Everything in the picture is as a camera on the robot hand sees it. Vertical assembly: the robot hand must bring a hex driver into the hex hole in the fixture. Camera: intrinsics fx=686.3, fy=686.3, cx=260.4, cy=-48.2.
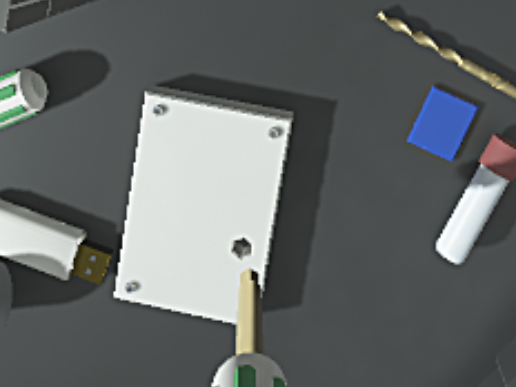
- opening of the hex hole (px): (242, 248)
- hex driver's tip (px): (249, 278)
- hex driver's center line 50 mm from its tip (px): (249, 359)
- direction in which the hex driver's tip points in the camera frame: [-0.02, 0.10, 0.99]
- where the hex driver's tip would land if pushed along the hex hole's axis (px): (259, 231)

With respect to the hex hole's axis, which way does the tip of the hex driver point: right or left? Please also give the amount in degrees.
left, 4°

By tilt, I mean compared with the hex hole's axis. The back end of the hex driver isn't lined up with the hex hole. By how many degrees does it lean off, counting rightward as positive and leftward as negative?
+4°

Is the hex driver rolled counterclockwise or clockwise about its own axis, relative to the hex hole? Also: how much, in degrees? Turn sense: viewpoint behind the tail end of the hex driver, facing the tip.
Can't tell exactly from this view: somewhere between 2° counterclockwise and 31° counterclockwise. I'd look again from closer, or from another side.

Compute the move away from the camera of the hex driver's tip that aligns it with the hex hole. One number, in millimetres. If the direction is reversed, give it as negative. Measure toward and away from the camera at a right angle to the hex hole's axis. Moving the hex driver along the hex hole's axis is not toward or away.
7.4

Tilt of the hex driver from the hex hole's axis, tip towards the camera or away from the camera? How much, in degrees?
away, 10°

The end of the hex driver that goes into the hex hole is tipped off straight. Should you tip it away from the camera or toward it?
toward

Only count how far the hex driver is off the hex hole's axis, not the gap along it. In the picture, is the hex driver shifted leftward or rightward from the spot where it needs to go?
It's shifted rightward.

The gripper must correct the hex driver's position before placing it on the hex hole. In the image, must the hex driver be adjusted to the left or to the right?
To the left
